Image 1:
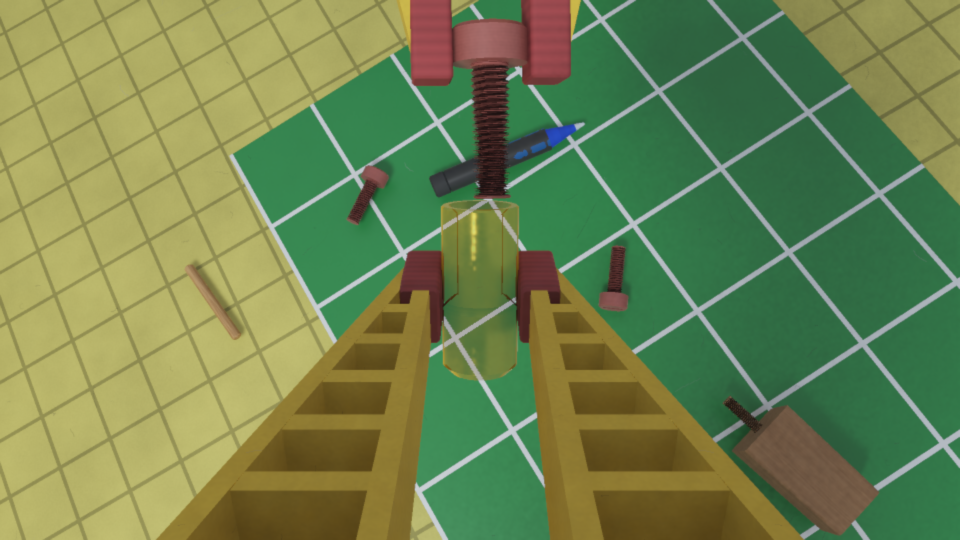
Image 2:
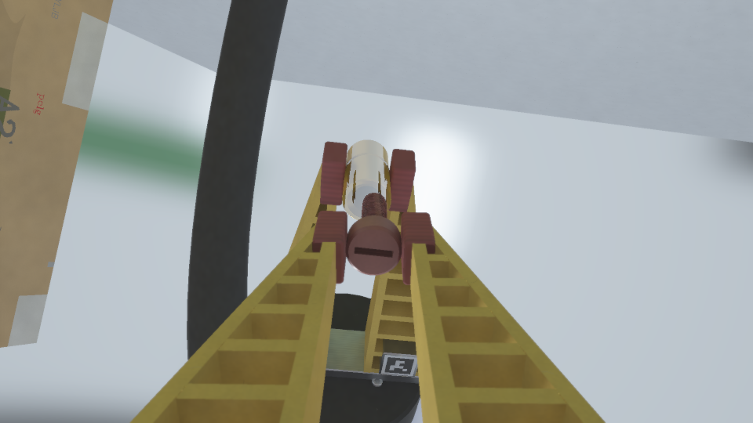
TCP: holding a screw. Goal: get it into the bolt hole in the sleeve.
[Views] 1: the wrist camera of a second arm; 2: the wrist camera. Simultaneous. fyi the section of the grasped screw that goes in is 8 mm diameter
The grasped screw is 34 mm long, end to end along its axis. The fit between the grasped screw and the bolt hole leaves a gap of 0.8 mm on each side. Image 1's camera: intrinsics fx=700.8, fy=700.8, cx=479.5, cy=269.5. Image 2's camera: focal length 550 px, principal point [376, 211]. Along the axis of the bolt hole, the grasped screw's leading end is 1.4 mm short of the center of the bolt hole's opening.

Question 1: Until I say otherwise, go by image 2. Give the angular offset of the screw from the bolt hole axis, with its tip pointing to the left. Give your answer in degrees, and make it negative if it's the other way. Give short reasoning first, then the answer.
Tip at [374, 203]
30 mm back along its center line: [373, 245]
If it were straight, that would be at [375, 254]
The difference has a component of 1.2 px to the left
At about 3.63 px/mm, that's 1.2 / 3.63 = 0.3 mm
Its tail end leans asin(0.3 / 30) = 1° that way, so its tip points to the right
So: -1
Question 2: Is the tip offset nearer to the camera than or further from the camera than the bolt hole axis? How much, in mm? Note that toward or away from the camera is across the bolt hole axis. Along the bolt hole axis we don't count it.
0.0 mm
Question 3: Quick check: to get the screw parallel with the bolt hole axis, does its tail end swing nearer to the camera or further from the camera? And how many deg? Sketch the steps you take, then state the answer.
Tip at [374, 203]
30 mm back along its center line: [373, 245]
If it were straight, that would be at [375, 254]
The difference has a component of 8.9 px nearer to the camera
At about 3.05 px/mm, that's 8.9 / 3.05 = 2.9 mm
Its tail end leans asin(2.9 / 30) = 6° that way, so its tip points further from the camera
So: further, 6 deg
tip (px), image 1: [492, 198]
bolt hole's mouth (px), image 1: [479, 205]
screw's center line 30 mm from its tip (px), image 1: [489, 46]
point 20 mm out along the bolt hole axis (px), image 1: [479, 104]
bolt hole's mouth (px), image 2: [366, 201]
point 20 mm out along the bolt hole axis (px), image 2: [366, 233]
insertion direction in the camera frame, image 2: [-0.01, -0.49, 0.87]
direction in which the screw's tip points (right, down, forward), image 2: [0.00, -0.40, 0.92]
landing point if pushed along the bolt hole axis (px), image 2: [374, 201]
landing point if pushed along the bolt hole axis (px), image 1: [492, 204]
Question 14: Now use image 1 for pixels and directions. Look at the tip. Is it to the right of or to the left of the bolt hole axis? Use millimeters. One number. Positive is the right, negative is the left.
+2.5
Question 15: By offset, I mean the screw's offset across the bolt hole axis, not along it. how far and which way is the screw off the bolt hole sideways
2.5 mm right
